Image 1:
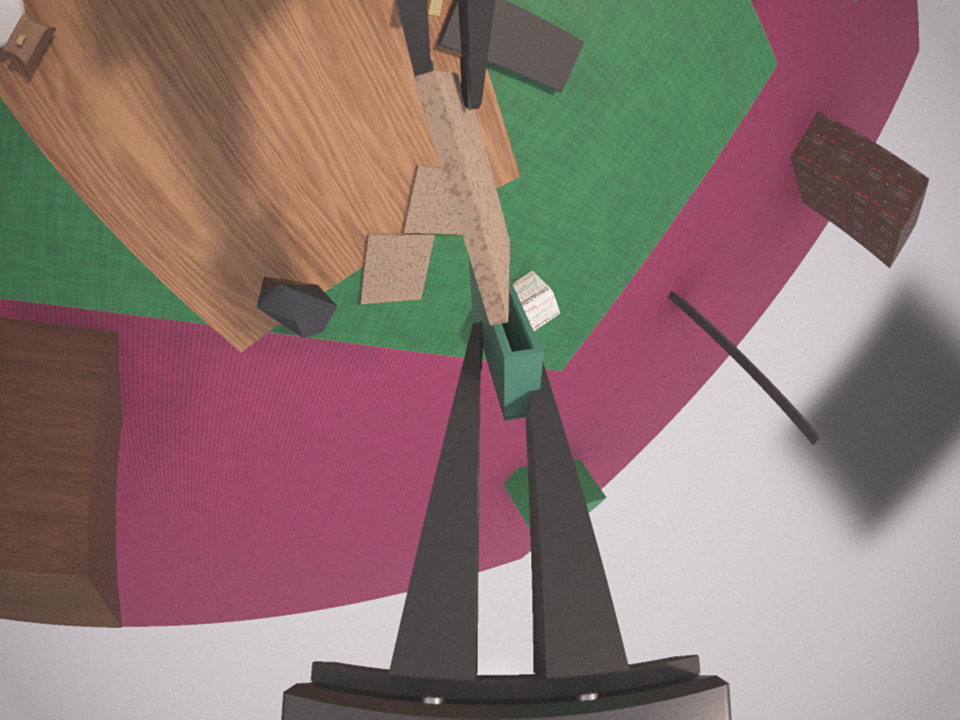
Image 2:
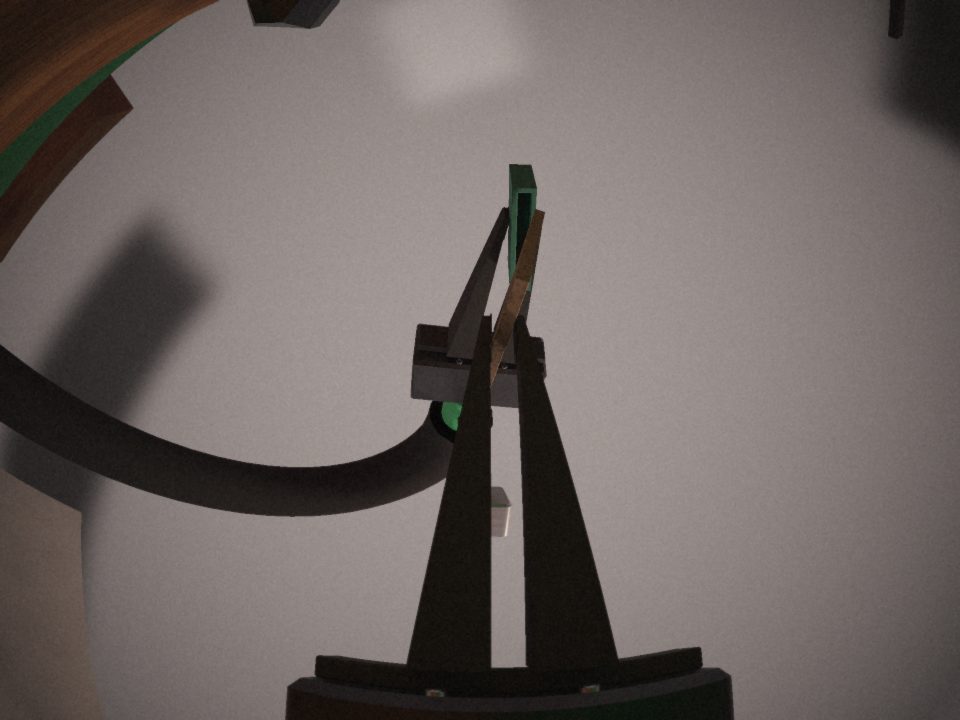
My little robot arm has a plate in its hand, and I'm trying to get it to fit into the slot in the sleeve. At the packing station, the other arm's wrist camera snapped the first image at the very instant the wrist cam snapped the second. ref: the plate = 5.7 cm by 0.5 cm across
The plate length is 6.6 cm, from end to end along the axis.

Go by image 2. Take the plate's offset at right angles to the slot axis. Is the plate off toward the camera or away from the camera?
away from the camera
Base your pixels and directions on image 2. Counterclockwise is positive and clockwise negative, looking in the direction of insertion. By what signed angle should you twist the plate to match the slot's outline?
+14°
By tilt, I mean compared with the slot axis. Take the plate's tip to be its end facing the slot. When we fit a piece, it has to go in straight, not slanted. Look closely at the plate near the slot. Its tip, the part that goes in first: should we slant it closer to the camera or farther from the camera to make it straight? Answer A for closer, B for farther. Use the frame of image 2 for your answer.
A
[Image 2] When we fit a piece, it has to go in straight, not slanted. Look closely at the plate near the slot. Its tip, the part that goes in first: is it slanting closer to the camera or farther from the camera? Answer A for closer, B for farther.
B
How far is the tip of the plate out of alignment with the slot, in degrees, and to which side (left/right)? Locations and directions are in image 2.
10 degrees, right
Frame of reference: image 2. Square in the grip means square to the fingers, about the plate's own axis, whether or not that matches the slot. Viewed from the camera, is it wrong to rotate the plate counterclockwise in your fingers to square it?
No
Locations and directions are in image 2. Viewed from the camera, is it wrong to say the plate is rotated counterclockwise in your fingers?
Yes
